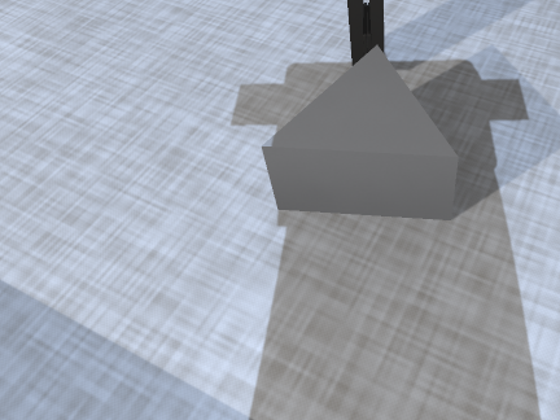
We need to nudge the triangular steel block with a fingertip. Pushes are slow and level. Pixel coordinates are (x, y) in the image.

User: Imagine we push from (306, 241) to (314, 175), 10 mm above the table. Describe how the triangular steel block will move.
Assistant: It slides, and turns clockwise by about 30° (seen from above).
